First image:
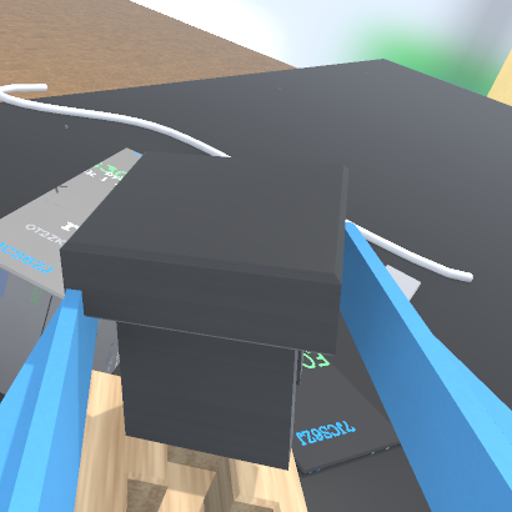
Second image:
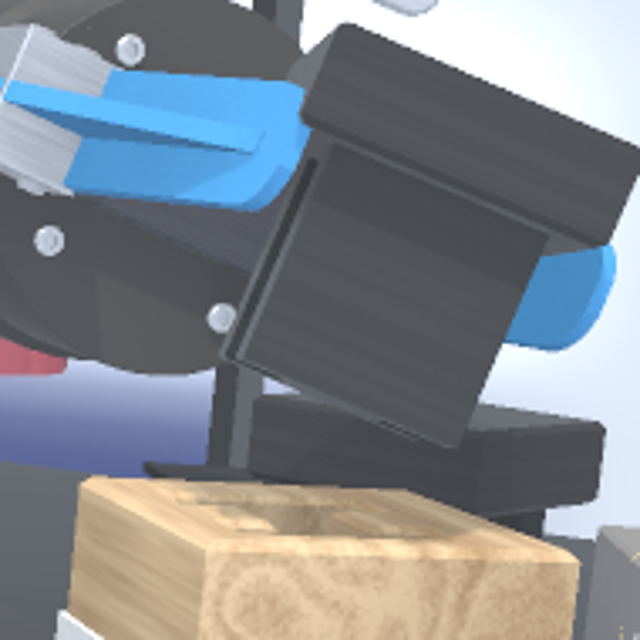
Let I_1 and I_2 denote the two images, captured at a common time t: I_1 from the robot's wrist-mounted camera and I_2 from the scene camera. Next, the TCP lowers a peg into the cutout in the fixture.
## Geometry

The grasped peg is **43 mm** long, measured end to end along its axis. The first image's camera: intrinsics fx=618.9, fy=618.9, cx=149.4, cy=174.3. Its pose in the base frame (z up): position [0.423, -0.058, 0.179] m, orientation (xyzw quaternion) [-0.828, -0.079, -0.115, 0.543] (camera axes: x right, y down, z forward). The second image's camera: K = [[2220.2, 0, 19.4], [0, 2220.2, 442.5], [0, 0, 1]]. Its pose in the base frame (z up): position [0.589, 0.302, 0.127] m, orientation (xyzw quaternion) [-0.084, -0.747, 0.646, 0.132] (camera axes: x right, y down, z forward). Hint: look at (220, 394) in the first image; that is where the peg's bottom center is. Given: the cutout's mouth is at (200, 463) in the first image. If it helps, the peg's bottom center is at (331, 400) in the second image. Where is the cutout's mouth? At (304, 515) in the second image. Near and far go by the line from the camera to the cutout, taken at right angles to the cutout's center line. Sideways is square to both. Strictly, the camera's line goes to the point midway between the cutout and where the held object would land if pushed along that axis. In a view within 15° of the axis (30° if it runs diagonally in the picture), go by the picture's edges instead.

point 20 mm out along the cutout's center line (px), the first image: (232, 389)
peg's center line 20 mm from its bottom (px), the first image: (220, 310)
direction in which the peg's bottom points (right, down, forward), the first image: [0.05, 0.92, 0.39]
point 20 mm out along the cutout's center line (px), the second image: (320, 367)
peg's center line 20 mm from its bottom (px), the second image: (391, 261)
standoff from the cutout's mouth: 15.9 mm
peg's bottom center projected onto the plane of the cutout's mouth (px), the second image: (318, 519)
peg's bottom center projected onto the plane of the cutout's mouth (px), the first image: (196, 451)
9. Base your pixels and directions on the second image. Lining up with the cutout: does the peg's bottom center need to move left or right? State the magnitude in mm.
1.9 mm left
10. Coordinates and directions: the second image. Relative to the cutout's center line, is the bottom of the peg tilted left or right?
left
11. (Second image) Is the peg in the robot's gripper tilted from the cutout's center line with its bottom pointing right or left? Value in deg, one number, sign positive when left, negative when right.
17
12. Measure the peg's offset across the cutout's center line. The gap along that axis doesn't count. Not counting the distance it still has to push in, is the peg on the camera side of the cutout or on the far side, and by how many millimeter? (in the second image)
On the camera side, 2.0 mm.
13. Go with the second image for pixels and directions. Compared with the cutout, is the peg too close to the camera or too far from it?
Too close
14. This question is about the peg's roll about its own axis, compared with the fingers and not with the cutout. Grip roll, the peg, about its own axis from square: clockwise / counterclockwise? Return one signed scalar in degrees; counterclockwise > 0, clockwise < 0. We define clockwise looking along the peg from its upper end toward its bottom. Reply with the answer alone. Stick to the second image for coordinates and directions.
-17
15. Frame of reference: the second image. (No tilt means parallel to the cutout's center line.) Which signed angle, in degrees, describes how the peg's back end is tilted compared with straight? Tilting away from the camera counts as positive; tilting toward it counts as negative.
+8°
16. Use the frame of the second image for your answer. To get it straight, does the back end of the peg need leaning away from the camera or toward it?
Toward the camera
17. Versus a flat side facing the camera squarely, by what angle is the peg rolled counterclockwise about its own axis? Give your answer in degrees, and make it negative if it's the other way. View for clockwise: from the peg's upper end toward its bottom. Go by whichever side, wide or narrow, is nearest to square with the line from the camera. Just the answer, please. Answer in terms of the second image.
9
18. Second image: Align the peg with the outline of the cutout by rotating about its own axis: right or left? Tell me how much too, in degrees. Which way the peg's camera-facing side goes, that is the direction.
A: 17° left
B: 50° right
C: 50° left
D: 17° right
D
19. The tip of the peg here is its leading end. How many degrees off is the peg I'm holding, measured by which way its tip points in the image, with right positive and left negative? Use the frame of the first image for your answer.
17°
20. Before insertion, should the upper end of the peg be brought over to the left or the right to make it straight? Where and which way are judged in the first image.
right
